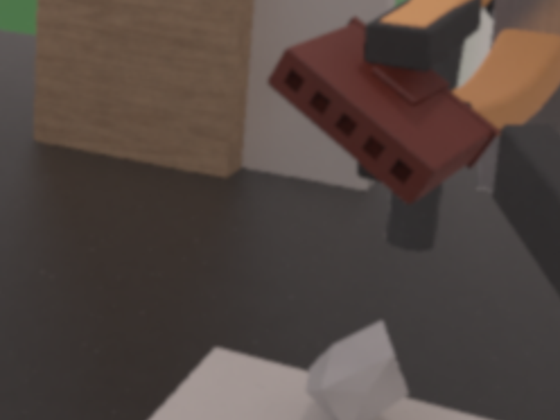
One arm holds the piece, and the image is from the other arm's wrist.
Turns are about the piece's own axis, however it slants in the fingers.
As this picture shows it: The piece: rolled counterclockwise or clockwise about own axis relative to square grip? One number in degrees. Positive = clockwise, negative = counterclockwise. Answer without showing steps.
29
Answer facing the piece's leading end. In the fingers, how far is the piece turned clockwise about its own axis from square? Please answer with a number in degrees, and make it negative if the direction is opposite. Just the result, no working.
29
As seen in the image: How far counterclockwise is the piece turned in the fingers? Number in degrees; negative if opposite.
-29
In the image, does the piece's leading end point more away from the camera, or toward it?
toward
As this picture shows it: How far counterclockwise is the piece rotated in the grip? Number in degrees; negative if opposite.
-29
